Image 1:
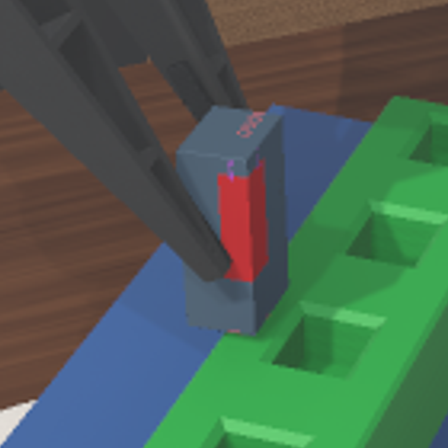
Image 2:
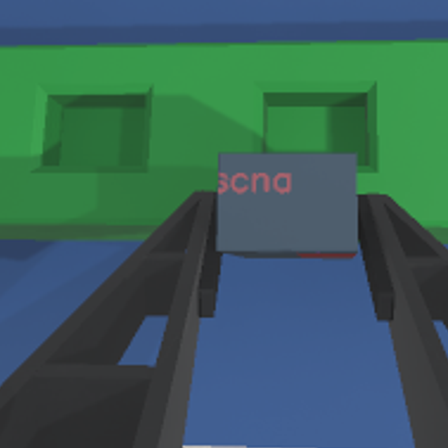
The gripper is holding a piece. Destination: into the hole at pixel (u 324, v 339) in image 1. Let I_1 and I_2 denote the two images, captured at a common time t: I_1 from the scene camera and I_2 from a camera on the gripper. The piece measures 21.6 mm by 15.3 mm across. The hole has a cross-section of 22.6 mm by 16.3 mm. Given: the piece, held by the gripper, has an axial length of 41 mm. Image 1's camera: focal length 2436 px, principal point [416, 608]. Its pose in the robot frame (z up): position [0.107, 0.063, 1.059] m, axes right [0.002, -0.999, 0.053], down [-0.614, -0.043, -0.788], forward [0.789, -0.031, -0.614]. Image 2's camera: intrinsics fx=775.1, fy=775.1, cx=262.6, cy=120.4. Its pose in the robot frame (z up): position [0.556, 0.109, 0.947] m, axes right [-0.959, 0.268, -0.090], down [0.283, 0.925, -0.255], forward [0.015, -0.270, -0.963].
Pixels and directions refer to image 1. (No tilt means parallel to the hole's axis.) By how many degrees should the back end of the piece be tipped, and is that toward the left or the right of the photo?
3°, toward the right.
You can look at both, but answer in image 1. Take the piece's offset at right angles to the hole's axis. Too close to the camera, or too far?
Too far.
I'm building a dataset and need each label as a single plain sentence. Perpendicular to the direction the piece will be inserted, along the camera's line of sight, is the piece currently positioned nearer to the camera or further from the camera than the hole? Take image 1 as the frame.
It is positioned further from the camera.
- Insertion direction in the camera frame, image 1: [-0.05, 0.79, 0.61]
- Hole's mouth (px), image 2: [314, 126]
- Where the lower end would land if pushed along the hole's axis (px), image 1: [238, 313]
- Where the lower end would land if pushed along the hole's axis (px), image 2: [299, 221]
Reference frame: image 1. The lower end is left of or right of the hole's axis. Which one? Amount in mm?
Left, 18.2 mm
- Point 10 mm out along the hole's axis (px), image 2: [313, 114]
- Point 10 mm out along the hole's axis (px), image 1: [325, 298]
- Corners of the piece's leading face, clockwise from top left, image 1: [222, 277], [289, 287], [255, 336], [187, 326]
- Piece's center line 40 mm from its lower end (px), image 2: [286, 202]
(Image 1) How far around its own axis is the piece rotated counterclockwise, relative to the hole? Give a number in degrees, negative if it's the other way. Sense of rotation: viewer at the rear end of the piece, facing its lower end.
0
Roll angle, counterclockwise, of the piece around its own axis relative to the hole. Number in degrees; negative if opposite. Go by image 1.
0
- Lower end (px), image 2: [298, 220]
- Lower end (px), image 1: [238, 306]
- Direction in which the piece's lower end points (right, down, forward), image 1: [0.00, 0.80, 0.60]
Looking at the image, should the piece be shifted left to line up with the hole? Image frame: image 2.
No
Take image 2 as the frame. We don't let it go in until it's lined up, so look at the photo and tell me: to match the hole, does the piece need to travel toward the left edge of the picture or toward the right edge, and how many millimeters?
Toward the right edge, 3.6 mm
